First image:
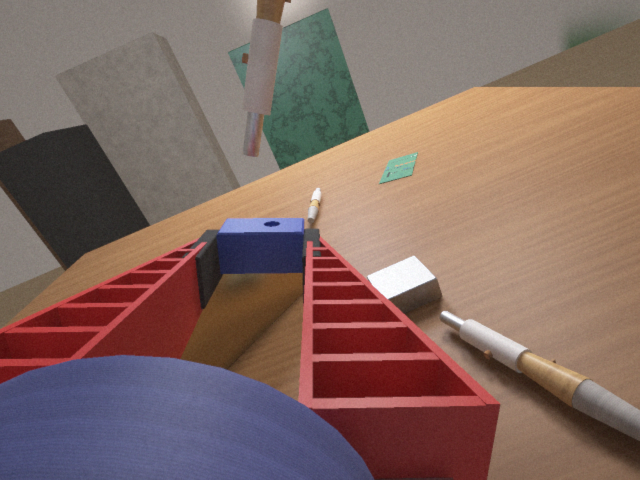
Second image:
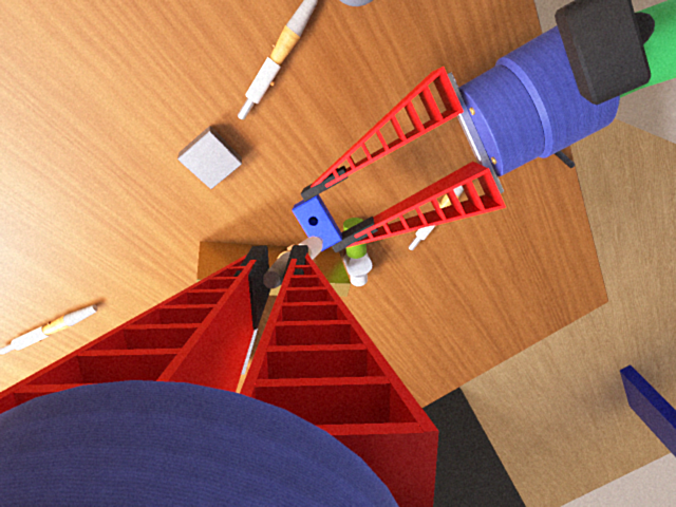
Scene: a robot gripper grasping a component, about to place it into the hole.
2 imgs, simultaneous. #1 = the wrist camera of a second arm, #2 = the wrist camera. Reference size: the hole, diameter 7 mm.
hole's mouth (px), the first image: [271, 223]
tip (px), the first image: [250, 155]
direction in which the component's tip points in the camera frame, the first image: [-0.19, 0.93, 0.31]
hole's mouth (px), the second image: [313, 221]
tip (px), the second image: [318, 241]
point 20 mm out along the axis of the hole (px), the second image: [312, 228]
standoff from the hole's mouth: 29.8 mm
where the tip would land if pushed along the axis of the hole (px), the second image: [319, 229]
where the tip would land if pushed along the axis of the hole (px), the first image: [255, 224]
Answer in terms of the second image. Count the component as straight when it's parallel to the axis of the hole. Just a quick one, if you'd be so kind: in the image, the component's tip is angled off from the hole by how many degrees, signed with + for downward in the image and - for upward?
+7.9°
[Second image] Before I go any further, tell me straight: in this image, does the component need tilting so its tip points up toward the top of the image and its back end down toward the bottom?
Yes
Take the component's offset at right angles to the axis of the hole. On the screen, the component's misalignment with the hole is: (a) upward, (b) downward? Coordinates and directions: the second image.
(b) downward
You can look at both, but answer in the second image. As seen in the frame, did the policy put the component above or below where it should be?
Below
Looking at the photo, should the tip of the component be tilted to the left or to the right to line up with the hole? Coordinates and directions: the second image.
To the left.
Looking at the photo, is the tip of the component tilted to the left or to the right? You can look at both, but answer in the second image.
To the right.
